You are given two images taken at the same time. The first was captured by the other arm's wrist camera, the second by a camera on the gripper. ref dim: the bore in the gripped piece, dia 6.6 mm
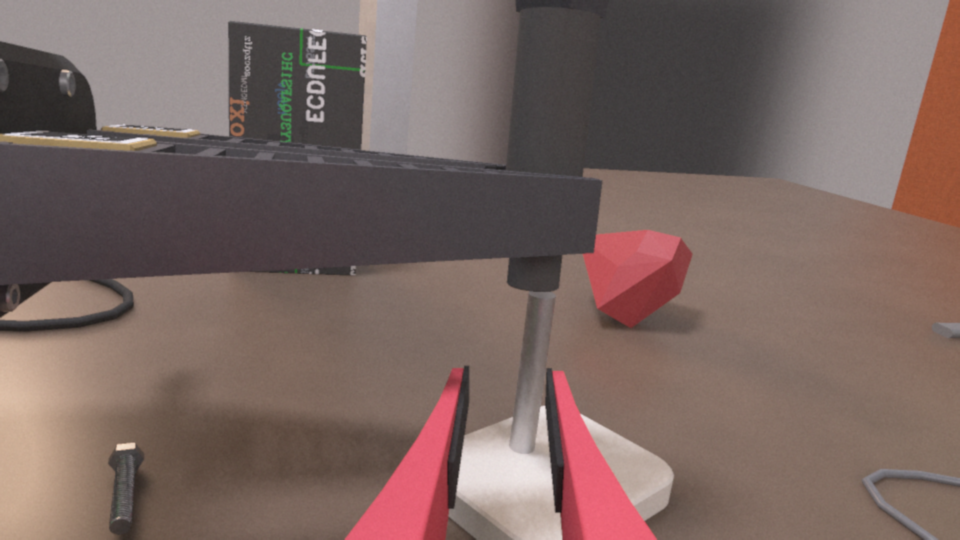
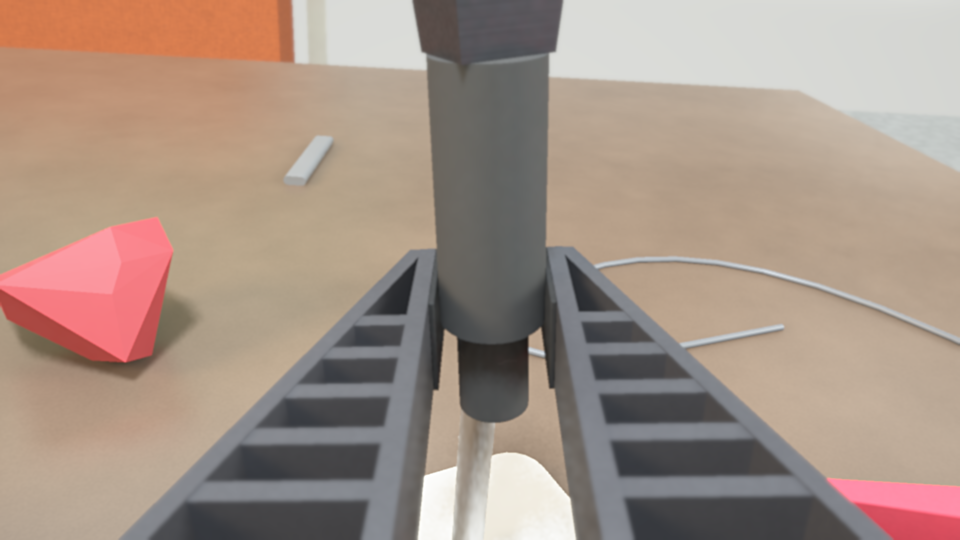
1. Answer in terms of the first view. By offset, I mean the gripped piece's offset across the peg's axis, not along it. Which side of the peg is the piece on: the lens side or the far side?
the lens side

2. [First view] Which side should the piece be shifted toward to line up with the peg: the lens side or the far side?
the far side

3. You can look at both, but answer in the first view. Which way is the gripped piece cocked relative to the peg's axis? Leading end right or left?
right

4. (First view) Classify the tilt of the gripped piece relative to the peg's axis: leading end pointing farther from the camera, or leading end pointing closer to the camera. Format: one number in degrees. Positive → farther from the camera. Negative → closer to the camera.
-5

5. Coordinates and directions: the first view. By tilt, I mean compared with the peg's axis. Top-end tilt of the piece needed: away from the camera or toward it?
The top end needs tilting 5° toward the camera.

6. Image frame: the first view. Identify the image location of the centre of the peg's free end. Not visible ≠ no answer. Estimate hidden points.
(542, 294)

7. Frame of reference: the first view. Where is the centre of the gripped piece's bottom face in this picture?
(532, 286)

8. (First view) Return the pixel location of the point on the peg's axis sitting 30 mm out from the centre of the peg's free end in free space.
(560, 160)

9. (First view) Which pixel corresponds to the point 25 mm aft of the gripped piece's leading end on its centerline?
(544, 171)

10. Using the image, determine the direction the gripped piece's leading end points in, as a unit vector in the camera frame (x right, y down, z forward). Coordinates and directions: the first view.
[-0.08, 0.98, 0.20]

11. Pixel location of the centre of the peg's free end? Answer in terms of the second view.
(479, 402)

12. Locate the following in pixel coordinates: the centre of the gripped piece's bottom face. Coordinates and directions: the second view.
(494, 402)

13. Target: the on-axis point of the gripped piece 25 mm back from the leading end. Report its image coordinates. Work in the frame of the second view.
(491, 267)

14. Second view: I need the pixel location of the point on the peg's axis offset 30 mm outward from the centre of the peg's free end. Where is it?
(492, 243)

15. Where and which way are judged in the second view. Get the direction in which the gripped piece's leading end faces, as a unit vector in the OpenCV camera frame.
[0.03, 0.90, 0.44]

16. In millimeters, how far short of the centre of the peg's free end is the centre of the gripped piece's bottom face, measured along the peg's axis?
2.7 mm

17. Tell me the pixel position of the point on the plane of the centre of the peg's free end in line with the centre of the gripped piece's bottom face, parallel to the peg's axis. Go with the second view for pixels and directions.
(492, 415)

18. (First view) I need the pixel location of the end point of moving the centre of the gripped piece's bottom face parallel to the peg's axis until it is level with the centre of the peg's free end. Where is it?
(531, 297)
